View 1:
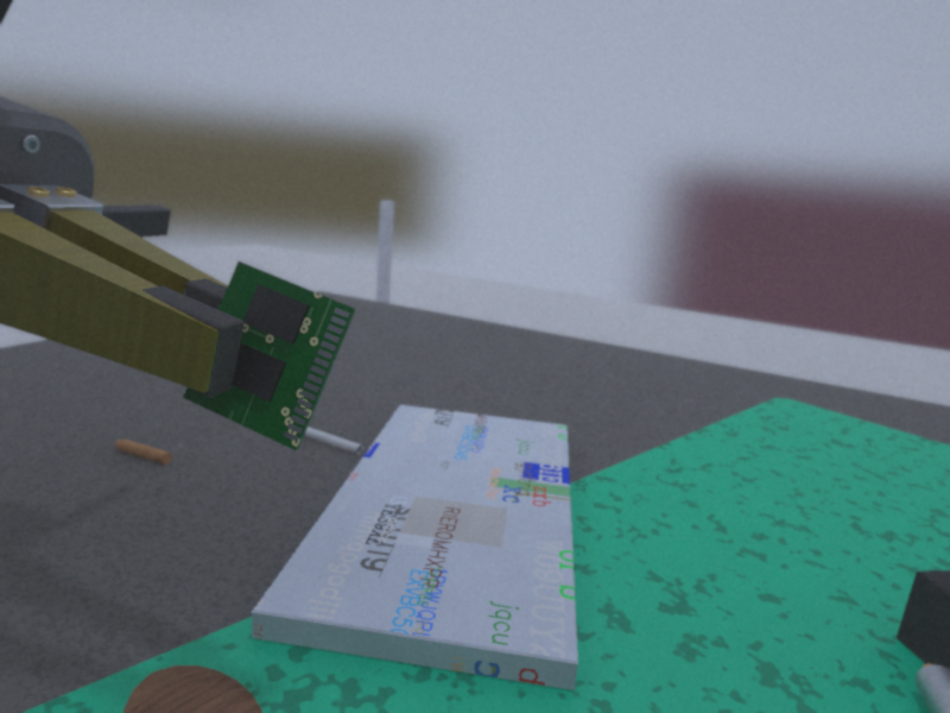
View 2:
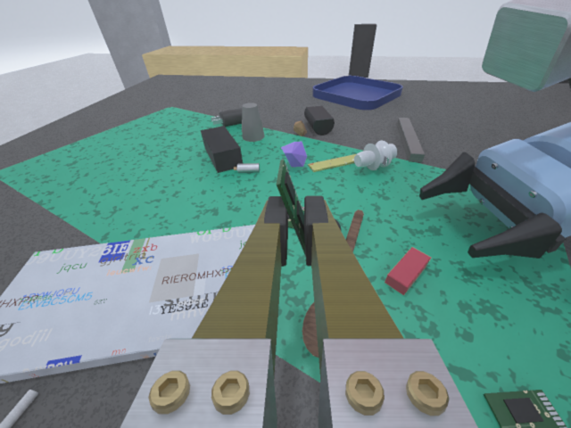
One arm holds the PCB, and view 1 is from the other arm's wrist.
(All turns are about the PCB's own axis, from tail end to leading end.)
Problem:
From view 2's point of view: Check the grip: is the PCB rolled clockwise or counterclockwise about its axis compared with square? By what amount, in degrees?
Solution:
Counterclockwise, 19°

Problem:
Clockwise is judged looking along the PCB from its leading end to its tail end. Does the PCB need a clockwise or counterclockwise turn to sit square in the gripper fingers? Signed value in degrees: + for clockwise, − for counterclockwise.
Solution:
-19

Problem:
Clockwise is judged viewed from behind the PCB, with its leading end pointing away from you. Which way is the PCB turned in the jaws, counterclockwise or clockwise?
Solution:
Counterclockwise

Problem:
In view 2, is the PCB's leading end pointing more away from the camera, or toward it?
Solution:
Away
